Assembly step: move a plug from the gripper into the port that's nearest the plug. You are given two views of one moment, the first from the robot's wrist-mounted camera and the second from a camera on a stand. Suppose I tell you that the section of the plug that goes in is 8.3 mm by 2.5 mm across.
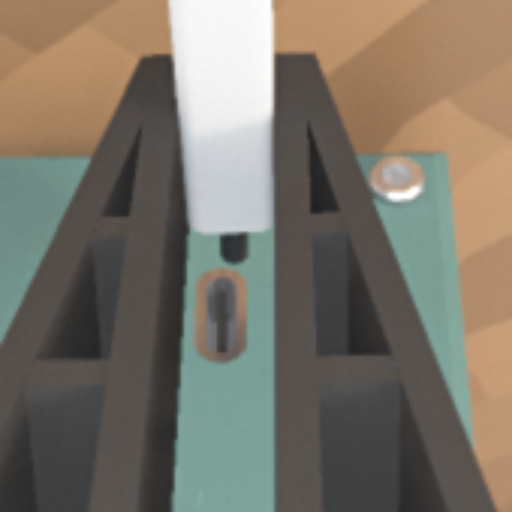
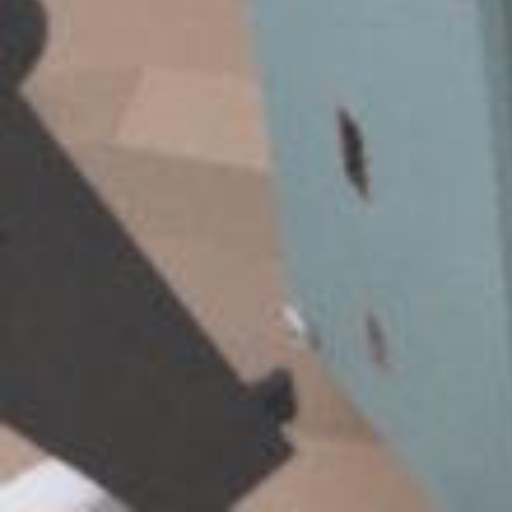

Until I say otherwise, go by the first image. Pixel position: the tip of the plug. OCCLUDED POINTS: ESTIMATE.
[234, 228]
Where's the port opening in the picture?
[221, 314]
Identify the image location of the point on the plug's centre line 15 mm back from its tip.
[228, 118]
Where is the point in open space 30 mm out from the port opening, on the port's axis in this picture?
[212, 99]
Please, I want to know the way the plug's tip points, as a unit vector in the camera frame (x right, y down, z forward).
[0.03, 0.66, 0.75]
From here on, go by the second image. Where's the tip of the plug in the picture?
[291, 390]
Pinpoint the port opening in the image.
[376, 341]
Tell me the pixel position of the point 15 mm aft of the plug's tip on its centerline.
[167, 461]
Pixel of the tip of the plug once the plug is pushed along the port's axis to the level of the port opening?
[371, 346]
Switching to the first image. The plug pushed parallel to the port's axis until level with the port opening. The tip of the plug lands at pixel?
[236, 292]
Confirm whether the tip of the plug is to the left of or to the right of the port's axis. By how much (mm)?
1.5 mm right
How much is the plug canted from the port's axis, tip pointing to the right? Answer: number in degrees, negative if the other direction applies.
1
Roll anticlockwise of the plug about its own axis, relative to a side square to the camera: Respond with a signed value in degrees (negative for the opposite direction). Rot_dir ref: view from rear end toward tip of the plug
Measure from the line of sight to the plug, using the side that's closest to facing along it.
-3
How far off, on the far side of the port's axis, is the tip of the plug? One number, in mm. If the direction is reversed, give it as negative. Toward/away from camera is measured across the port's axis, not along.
2.4
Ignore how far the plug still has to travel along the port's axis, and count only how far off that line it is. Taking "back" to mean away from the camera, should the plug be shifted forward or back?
forward
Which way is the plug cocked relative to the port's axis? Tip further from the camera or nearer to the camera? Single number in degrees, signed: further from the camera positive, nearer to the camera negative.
0
